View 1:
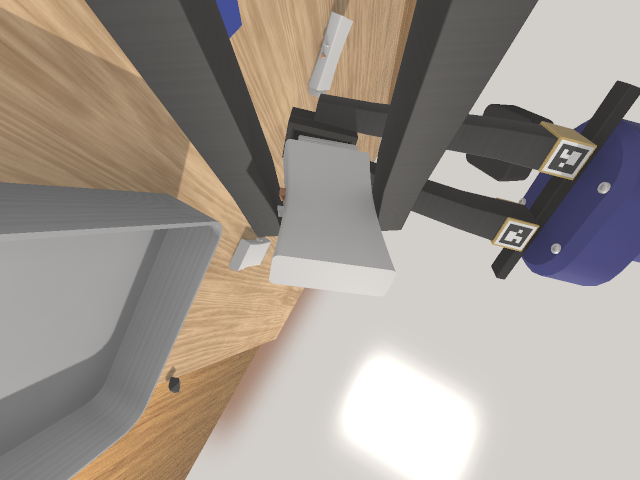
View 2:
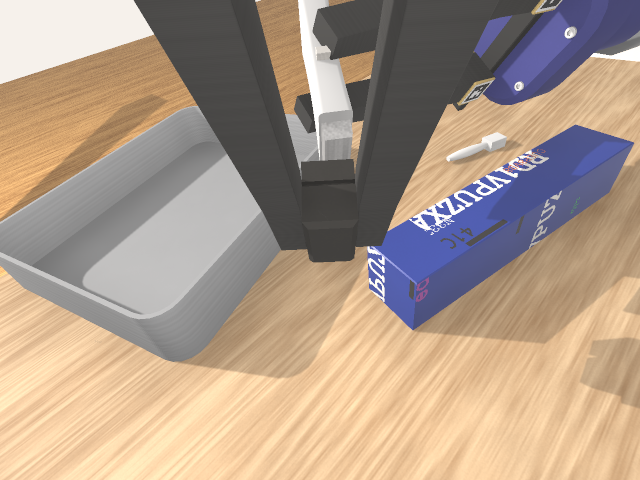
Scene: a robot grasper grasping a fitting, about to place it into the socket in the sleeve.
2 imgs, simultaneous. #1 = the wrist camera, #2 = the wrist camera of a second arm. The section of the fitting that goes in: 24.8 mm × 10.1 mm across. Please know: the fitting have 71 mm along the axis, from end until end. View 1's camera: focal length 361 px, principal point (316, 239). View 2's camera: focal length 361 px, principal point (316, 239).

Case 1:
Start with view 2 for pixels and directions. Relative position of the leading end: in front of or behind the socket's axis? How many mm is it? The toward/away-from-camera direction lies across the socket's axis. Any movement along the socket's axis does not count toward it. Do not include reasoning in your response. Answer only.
in front, 2 mm
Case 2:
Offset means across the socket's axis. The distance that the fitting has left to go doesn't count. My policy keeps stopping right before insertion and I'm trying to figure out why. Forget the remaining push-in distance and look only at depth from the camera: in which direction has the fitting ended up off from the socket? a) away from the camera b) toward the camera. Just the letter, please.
b
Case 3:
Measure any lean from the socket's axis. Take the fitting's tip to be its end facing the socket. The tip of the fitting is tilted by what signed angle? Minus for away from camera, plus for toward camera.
-4°
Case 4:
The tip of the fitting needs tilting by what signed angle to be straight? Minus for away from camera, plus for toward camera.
+4°
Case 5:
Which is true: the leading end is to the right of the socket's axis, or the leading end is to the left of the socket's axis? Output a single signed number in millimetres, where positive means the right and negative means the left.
4
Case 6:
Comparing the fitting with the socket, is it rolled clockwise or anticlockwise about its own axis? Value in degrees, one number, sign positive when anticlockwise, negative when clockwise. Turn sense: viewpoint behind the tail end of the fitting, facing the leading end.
1
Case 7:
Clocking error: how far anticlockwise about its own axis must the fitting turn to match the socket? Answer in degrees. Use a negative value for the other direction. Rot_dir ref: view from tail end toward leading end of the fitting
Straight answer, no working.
-1
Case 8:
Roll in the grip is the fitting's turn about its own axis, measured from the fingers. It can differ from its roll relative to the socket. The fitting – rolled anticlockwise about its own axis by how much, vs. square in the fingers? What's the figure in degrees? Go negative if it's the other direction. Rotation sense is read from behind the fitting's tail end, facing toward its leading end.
-15
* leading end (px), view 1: (325, 150)
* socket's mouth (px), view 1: (319, 147)
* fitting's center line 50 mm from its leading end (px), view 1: (329, 227)
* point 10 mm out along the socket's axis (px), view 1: (318, 156)
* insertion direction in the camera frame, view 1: [0.03, -0.59, 0.80]
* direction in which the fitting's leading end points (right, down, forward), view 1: [-0.01, -0.68, 0.73]
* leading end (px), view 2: (337, 158)
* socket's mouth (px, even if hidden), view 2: (328, 186)
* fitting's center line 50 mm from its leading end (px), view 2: (319, 58)
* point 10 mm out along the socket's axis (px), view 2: (327, 164)
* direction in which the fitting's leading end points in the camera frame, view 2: [0.13, 0.92, -0.36]
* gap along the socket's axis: 11 mm
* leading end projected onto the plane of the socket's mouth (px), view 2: (339, 182)
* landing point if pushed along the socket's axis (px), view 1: (326, 140)
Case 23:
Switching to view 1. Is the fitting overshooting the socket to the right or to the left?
right
